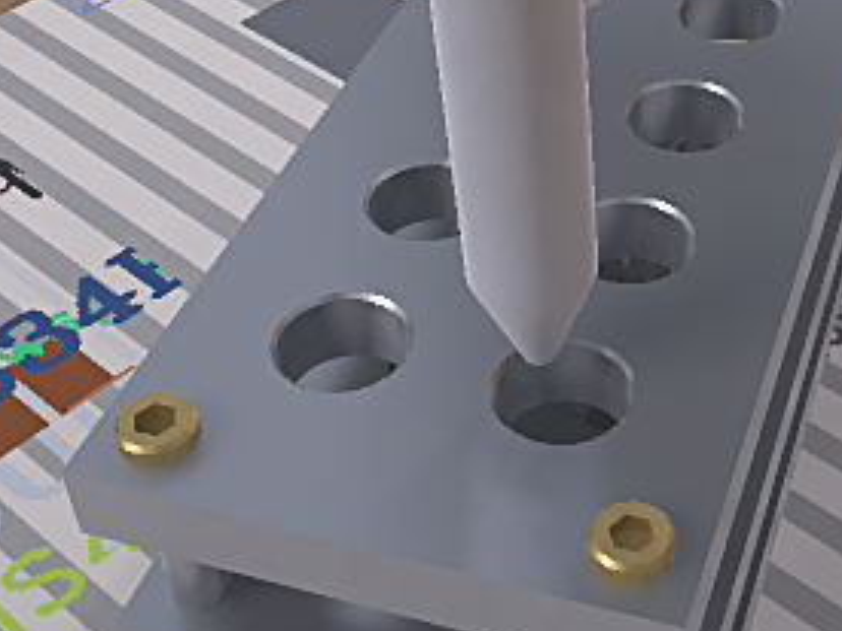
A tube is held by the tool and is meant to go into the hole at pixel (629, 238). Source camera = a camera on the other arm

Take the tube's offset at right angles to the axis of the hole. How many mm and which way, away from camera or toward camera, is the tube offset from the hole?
15.9 mm toward the camera.

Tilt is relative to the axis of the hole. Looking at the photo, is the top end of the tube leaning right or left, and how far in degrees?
Left, 2°

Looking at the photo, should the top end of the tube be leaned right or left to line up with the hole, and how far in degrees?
Right, 2°

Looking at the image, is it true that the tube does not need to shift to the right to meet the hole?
No
